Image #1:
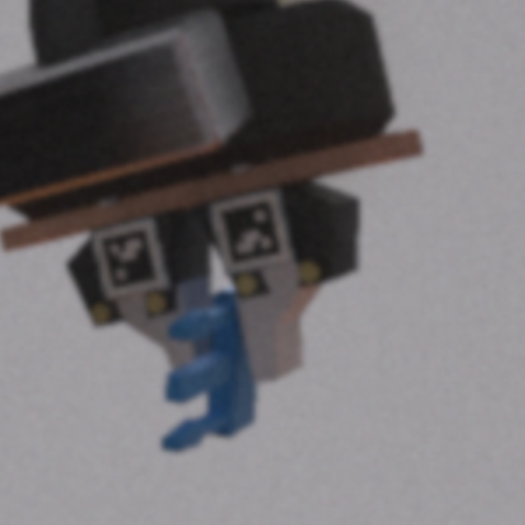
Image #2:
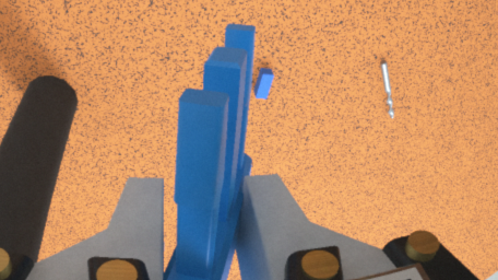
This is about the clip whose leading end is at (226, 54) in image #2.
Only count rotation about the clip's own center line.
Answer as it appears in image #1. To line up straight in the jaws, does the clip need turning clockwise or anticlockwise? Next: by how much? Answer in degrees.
18° anticlockwise

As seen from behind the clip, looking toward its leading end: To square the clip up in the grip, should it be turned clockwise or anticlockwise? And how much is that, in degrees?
18° clockwise
